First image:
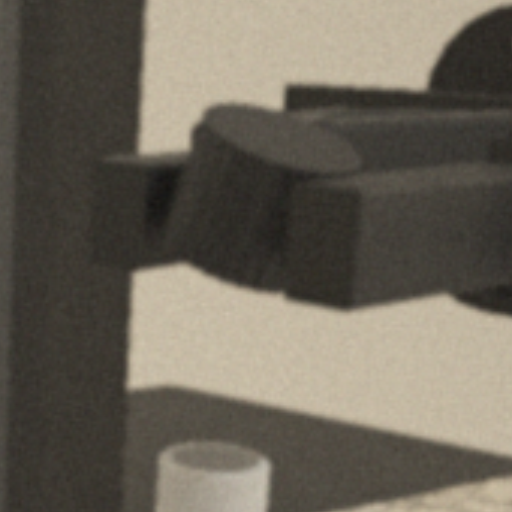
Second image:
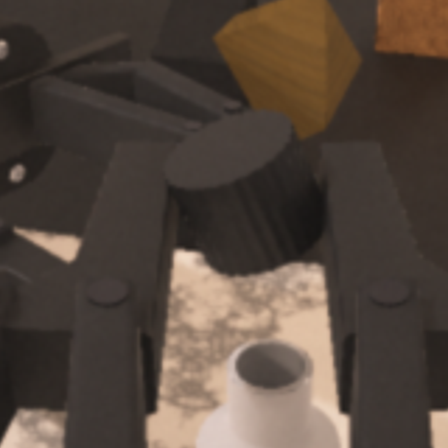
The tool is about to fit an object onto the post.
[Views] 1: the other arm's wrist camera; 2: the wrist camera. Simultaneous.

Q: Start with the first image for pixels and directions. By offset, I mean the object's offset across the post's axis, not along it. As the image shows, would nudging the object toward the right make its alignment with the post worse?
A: Yes

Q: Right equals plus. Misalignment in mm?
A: 0.9 mm

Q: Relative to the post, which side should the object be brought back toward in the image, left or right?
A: Left

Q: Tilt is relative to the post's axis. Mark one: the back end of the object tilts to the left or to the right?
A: right

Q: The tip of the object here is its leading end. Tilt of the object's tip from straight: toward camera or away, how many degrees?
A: Away, 14°

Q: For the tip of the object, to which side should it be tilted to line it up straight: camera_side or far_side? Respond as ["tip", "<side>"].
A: ["tip", "camera_side"]
